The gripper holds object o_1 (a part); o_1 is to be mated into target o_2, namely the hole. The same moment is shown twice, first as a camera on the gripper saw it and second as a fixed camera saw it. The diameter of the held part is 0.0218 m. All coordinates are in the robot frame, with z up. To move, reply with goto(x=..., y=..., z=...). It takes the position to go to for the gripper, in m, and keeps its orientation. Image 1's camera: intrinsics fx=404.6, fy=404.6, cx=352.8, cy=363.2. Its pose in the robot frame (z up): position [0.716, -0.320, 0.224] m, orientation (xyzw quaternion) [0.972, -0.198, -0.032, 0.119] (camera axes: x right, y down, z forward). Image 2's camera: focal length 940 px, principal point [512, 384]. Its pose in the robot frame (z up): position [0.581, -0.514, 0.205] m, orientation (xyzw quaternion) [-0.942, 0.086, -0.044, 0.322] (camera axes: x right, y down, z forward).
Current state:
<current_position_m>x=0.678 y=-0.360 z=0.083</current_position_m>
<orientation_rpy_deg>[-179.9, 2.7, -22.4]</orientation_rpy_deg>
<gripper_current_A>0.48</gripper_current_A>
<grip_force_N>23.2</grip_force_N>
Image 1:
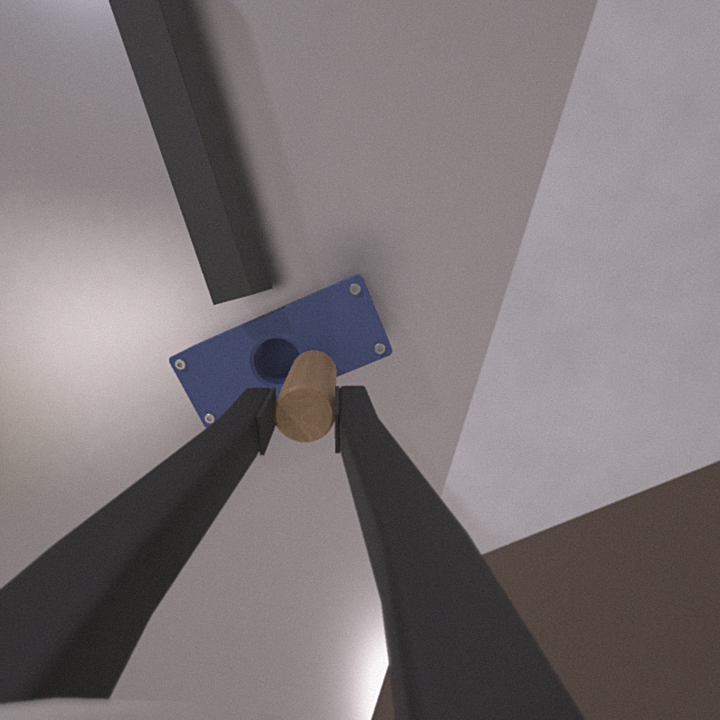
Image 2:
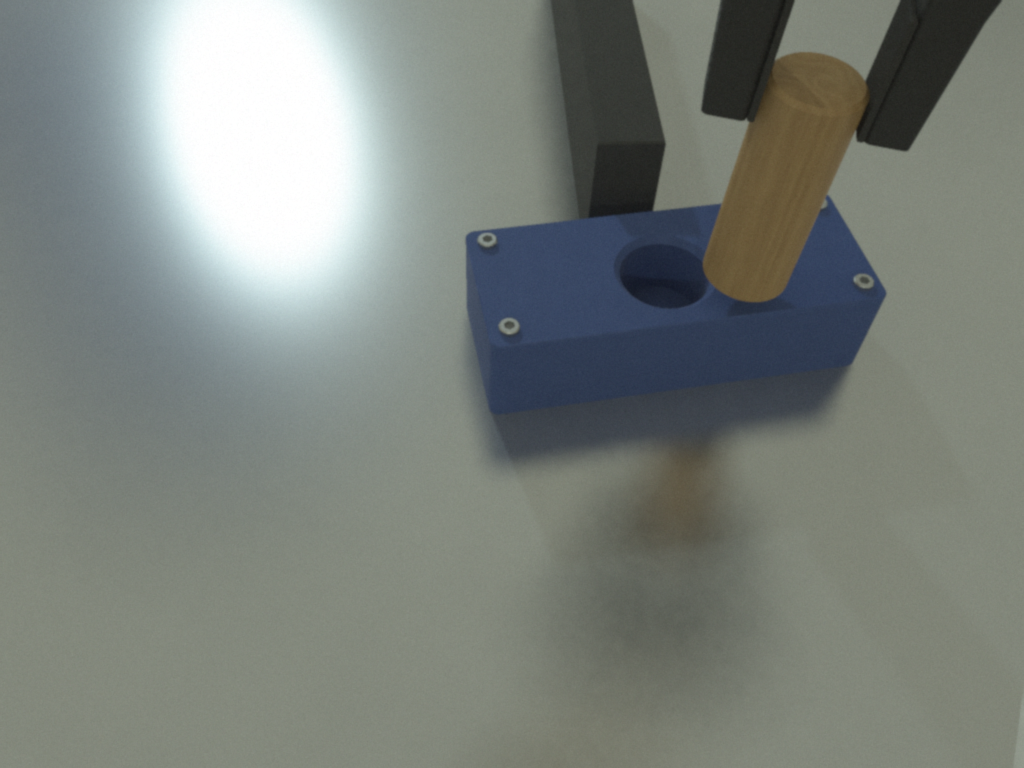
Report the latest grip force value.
23.2 N
